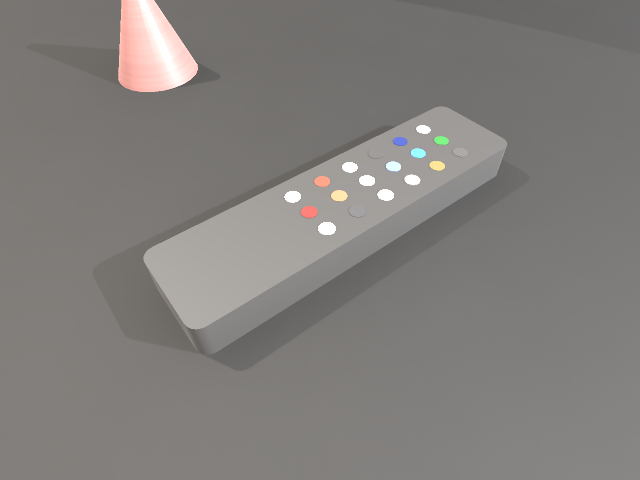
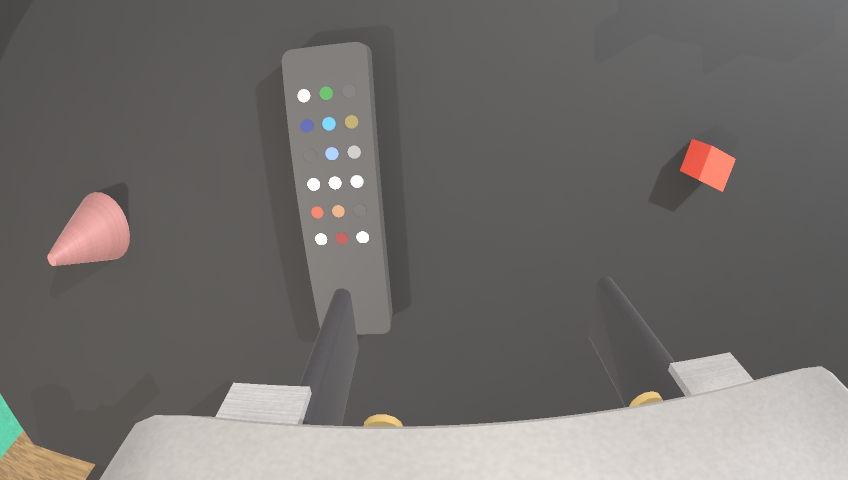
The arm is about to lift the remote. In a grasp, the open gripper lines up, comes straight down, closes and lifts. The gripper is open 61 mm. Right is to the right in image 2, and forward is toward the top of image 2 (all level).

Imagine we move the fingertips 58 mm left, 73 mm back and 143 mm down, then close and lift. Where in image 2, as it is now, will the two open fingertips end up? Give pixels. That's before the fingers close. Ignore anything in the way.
(306, 292) and (401, 290)

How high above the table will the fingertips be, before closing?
4 mm

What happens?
It's held firmly, and lifts cleanly.

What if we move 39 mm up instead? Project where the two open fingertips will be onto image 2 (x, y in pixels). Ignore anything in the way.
(324, 440) and (655, 417)

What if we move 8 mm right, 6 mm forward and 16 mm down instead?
(389, 273) and (602, 263)

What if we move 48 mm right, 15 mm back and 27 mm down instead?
(520, 316) and (680, 302)

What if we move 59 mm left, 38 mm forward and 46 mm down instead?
(205, 146) and (377, 129)

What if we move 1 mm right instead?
(358, 322) and (595, 310)

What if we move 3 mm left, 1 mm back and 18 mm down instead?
(353, 291) and (561, 282)

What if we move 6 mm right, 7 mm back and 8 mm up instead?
(375, 363) and (617, 348)

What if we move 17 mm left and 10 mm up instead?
(280, 342) and (539, 335)
